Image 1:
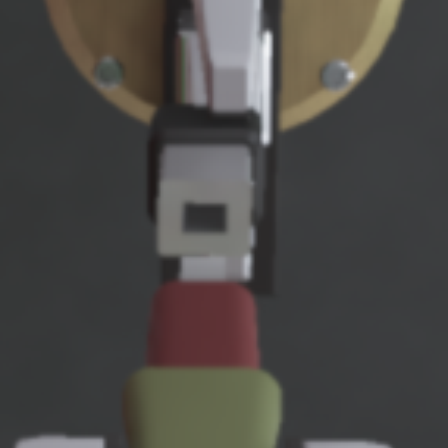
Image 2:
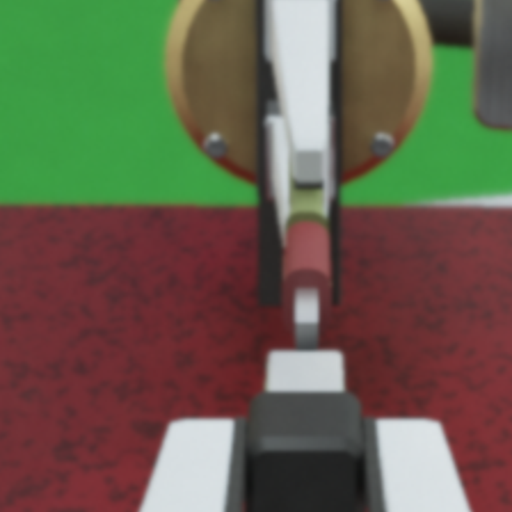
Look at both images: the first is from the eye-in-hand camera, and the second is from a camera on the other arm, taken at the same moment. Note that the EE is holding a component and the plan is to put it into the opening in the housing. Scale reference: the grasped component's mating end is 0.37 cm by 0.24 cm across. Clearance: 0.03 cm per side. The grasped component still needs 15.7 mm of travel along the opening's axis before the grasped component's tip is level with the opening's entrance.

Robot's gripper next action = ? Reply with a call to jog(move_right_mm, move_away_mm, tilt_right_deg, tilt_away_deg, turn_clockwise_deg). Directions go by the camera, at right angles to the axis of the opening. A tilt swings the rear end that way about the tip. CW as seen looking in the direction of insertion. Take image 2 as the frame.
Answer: jog(-0.2, -0.1, 0, 0, 0)

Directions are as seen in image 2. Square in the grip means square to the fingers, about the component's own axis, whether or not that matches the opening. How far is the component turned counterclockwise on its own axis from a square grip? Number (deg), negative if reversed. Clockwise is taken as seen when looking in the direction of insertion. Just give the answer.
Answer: 0
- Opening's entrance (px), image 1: x=205, y=218
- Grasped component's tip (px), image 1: x=203, y=269
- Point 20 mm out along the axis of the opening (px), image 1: x=203, y=288
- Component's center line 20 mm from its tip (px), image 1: x=202, y=353
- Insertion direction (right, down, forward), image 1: [0.02, -0.20, 0.98]
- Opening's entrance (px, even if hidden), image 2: x=304, y=392
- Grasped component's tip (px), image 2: x=306, y=337
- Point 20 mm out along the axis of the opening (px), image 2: x=304, y=322
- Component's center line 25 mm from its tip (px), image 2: x=306, y=266
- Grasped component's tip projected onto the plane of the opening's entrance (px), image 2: x=307, y=393
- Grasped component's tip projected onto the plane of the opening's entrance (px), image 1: x=203, y=215
